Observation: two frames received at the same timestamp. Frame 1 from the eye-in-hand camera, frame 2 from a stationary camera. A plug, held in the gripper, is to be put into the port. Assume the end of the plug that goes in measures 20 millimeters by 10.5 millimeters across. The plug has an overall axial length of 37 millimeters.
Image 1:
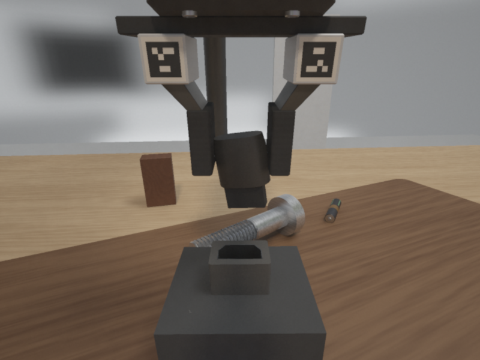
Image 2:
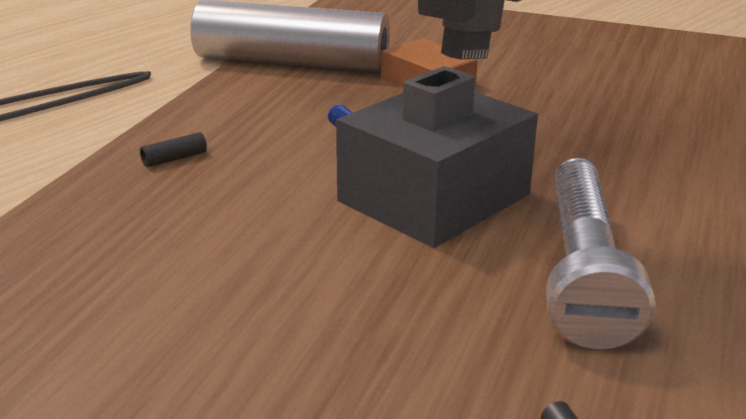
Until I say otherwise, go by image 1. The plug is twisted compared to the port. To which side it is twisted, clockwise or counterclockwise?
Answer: Clockwise
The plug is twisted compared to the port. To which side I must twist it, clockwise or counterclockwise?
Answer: Counterclockwise
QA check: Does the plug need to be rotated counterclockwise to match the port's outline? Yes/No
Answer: Yes
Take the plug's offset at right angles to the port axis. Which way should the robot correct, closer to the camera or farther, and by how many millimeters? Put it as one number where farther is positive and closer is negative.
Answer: -18.5 mm
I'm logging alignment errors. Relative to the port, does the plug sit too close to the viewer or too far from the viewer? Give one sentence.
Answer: It sits too far from the viewer.
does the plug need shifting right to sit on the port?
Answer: no
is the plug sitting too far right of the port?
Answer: yes
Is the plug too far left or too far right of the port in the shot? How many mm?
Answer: Right, 4.7 mm
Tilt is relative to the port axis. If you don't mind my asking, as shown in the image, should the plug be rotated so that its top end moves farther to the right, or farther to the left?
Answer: Its top end should move 8° farther to the right.
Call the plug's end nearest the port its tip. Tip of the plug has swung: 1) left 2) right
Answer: 2
